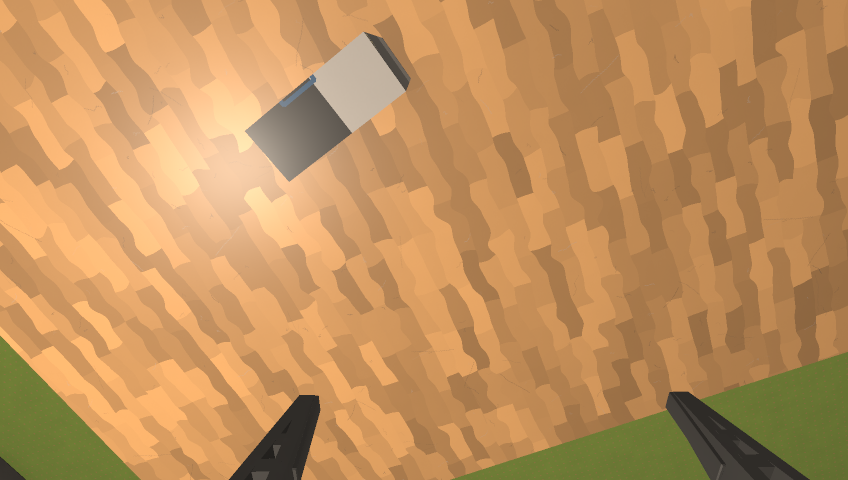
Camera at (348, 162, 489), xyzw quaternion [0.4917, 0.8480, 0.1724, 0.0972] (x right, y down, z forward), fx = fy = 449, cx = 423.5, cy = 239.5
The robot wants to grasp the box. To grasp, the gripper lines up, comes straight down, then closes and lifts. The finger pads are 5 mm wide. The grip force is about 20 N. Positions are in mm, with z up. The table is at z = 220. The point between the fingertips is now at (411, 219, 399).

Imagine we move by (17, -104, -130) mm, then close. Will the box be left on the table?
Yes

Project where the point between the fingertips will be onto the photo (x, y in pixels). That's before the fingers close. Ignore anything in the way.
(258, 151)

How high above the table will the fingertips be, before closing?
49 mm

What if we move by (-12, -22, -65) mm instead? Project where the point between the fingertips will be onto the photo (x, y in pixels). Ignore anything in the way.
(434, 230)
